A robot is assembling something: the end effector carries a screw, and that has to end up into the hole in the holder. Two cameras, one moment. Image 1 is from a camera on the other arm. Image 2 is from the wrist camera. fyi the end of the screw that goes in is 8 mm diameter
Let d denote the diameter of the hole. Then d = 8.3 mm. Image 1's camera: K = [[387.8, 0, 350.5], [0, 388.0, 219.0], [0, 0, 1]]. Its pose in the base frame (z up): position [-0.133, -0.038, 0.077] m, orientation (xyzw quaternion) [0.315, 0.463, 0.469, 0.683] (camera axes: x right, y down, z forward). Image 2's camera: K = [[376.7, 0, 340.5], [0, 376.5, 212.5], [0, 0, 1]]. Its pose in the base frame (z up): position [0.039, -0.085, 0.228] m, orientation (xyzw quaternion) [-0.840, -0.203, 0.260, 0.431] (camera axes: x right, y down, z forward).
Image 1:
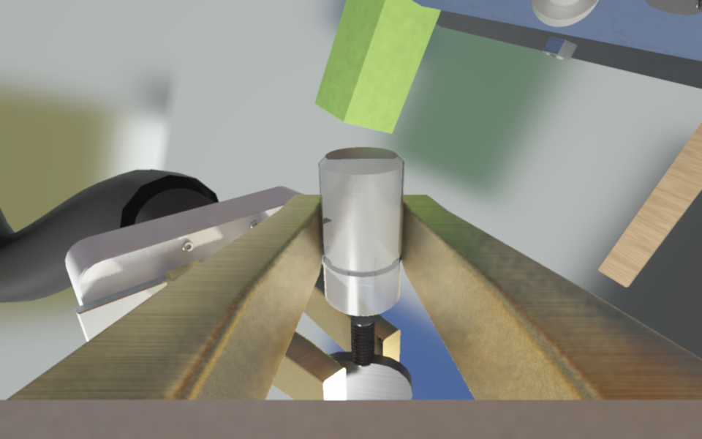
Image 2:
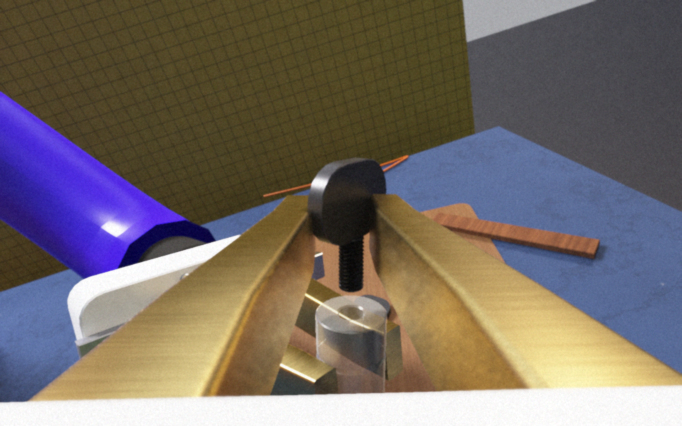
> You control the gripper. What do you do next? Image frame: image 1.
It's lined up and straight, so push it straight in.
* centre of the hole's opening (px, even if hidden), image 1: (362, 293)
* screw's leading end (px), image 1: (362, 317)
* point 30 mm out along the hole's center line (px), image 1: (363, 367)
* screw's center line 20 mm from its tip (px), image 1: (363, 365)
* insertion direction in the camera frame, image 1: [-0.02, -0.92, -0.40]
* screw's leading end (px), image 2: (351, 287)
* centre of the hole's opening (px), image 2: (351, 312)
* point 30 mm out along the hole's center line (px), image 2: (351, 223)
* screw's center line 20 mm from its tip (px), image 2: (351, 227)
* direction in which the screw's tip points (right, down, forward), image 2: [0.01, 0.96, 0.27]
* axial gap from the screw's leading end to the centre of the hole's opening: 8.9 mm
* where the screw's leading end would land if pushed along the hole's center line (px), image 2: (351, 312)
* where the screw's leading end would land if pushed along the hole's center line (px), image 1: (362, 293)

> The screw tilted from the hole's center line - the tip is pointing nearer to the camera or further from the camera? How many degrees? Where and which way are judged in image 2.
0.0 degrees
